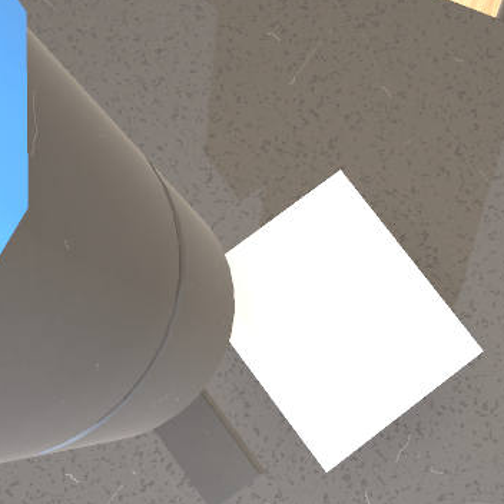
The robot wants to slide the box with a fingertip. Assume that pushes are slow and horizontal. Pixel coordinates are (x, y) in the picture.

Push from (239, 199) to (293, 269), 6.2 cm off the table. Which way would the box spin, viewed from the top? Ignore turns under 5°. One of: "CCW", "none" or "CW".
none
